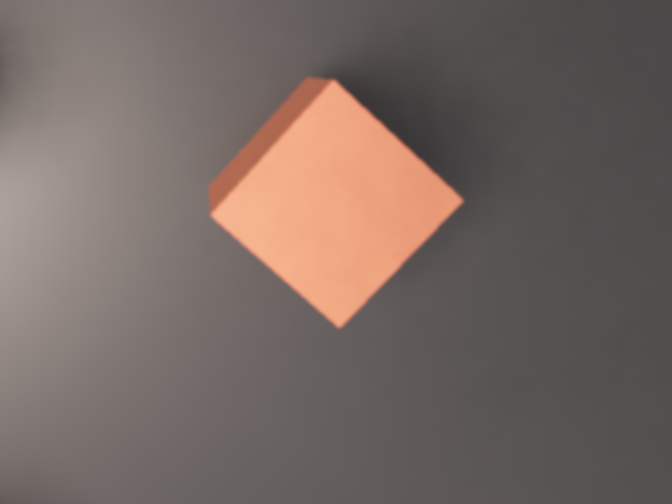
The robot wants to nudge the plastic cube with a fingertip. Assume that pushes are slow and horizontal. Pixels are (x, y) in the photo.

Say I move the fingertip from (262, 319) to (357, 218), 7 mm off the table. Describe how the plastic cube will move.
It slides, and turns counterclockwise by about 45° (seen from above).
